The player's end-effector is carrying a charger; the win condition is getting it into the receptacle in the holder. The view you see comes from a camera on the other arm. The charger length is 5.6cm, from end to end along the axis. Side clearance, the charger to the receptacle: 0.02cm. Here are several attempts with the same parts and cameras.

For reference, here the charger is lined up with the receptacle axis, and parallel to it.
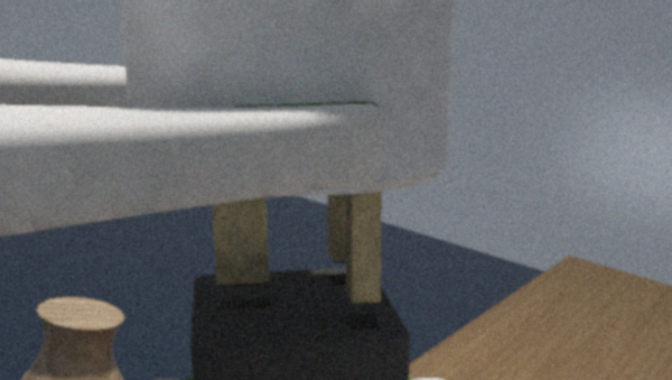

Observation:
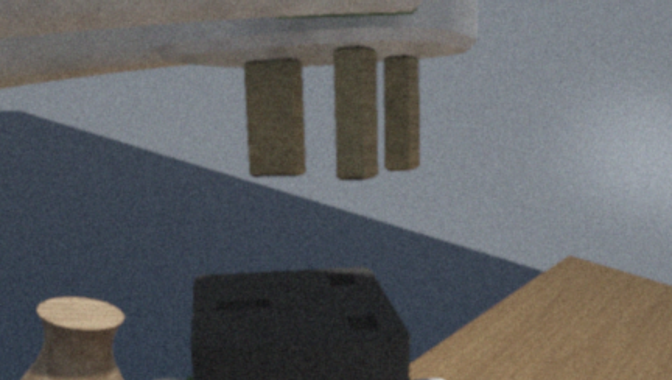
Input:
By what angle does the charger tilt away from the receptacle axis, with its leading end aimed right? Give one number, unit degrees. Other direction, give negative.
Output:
+1
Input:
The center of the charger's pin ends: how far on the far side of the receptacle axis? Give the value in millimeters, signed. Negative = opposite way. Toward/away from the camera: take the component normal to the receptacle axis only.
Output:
+5
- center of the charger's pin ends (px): (322, 175)

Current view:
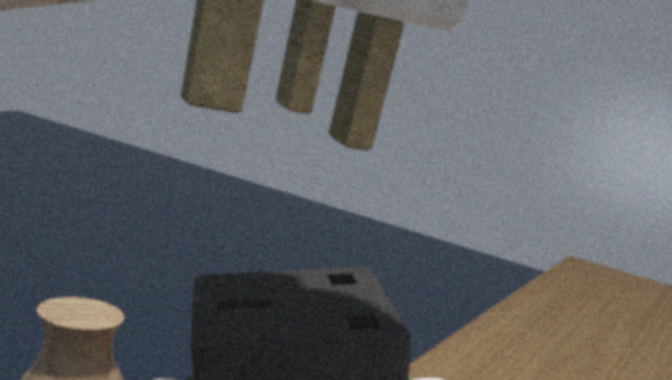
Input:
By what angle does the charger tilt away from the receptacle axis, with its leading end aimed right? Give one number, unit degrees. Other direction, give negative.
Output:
-14
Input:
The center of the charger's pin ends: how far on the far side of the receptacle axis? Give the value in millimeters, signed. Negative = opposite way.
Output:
0
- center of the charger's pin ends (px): (259, 115)
